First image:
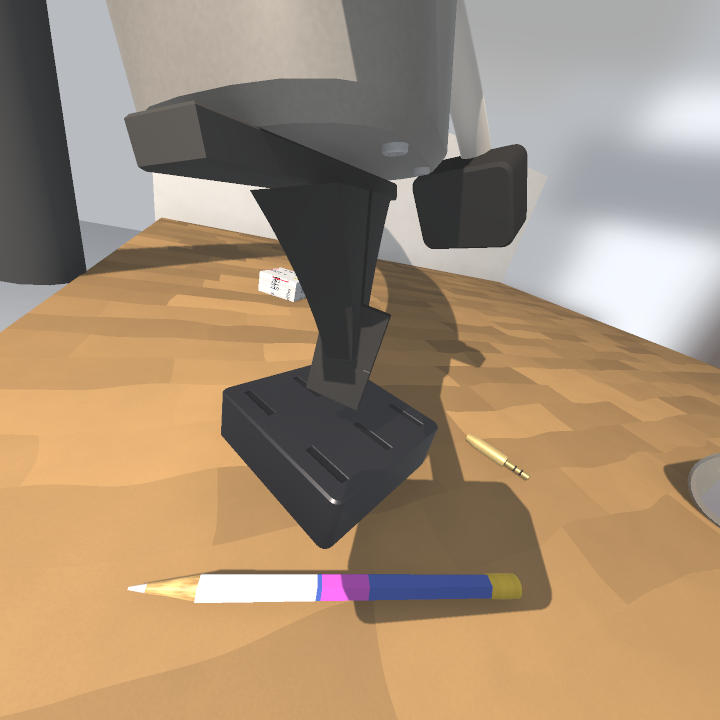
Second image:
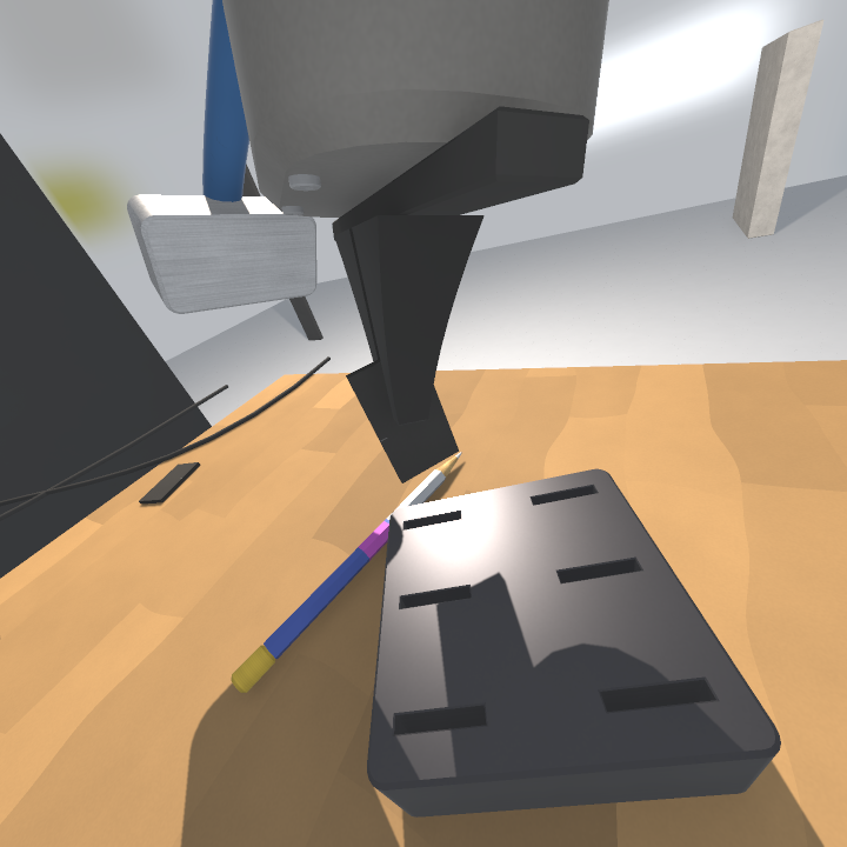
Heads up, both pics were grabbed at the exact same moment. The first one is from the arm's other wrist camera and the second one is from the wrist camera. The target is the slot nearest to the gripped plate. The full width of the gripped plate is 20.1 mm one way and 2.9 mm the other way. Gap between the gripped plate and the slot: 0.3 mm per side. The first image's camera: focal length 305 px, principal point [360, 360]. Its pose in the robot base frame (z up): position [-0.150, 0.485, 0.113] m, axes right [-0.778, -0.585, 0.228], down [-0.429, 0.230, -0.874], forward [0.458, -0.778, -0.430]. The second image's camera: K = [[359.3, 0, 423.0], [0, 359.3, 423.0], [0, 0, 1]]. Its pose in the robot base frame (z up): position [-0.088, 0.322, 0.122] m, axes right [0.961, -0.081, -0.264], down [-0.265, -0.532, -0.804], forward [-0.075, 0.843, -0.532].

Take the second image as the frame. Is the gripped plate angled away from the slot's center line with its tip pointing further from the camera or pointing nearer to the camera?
Nearer
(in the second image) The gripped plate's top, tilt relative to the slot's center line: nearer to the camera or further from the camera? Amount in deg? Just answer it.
Further, 3°
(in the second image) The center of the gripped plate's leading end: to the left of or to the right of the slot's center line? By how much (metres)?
Right, 0.005 m
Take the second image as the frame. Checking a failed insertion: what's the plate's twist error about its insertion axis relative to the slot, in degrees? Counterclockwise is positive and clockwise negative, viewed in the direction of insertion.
23°
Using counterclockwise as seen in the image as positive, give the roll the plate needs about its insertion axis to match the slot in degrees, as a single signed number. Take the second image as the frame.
-23
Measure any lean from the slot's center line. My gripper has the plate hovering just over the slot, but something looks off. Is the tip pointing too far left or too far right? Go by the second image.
Too far right.
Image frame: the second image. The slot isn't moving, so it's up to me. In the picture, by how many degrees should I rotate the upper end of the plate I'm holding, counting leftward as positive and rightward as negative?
-4°
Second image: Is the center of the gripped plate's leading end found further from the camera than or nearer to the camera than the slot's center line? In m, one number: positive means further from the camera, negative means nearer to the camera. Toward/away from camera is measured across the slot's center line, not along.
-0.003
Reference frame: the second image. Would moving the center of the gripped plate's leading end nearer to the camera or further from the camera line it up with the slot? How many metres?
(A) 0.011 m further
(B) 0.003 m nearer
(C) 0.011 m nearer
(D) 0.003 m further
D
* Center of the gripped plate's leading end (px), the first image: [332, 397]
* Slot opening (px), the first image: [326, 463]
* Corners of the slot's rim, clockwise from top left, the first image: [305, 449], [312, 445], [348, 478], [341, 483]
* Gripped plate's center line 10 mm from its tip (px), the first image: [338, 374]
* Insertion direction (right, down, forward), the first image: [-0.23, 0.87, 0.43]
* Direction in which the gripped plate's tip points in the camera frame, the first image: [-0.27, 0.83, 0.49]
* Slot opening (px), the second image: [431, 520]
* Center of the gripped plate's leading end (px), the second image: [429, 465]
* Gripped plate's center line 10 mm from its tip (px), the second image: [418, 440]
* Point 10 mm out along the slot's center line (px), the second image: [424, 500]
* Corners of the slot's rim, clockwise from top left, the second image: [404, 521], [460, 510], [461, 518], [403, 529]
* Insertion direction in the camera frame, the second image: [0.26, 0.80, 0.53]
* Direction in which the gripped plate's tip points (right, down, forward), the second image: [0.34, 0.80, 0.50]
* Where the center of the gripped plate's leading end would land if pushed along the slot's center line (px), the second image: [448, 521]
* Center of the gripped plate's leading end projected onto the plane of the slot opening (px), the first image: [319, 451]
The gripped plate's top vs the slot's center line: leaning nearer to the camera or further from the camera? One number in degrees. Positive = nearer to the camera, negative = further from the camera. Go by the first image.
+4
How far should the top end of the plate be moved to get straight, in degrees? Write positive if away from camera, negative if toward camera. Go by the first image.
+4°
